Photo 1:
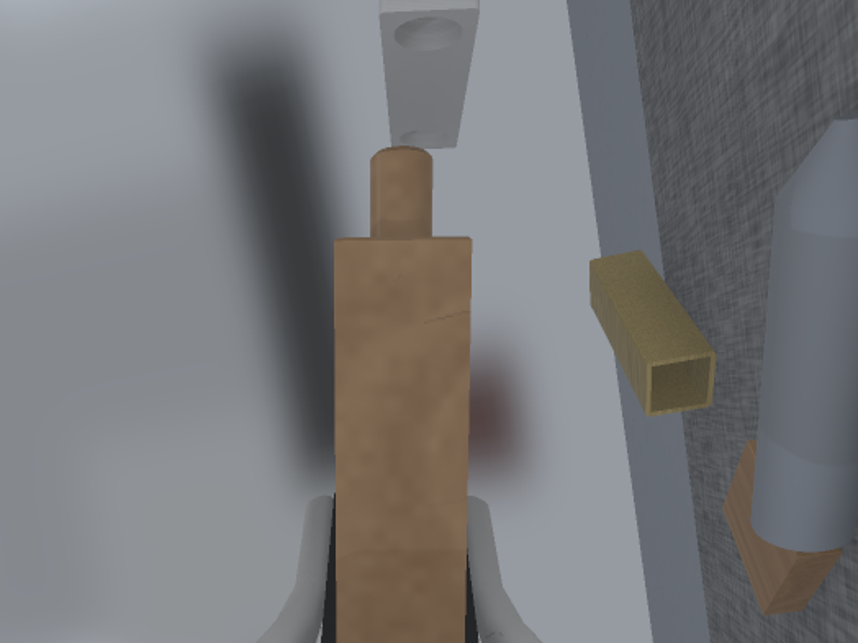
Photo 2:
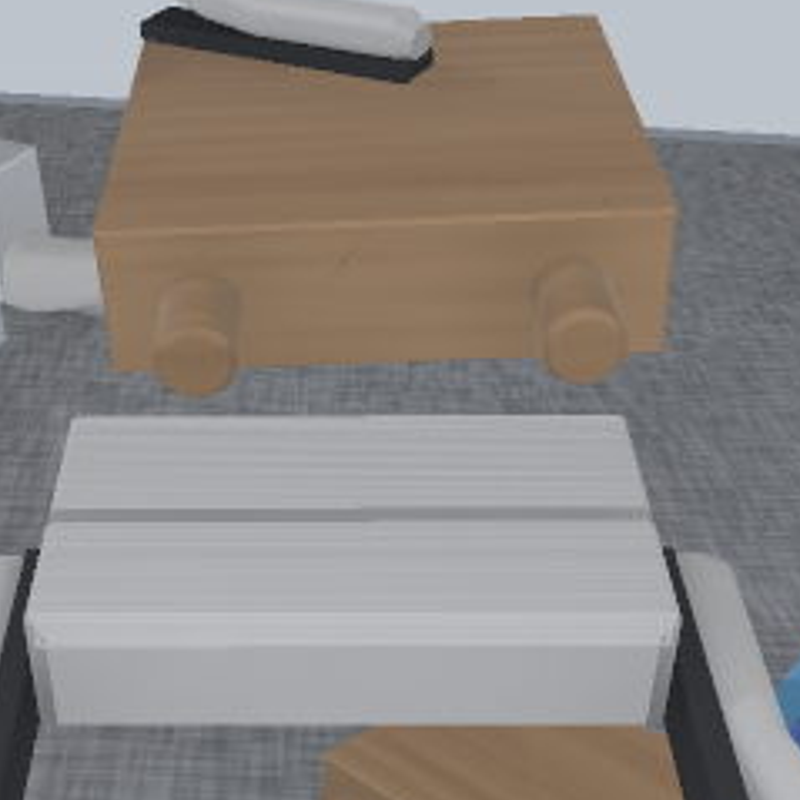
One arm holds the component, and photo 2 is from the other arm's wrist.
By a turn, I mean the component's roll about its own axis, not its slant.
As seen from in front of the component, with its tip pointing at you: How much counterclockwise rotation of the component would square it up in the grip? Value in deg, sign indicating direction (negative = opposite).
0.0
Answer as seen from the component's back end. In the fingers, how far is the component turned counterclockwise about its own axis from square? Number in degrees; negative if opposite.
0.0
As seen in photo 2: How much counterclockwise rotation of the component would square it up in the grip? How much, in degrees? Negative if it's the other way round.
0.0
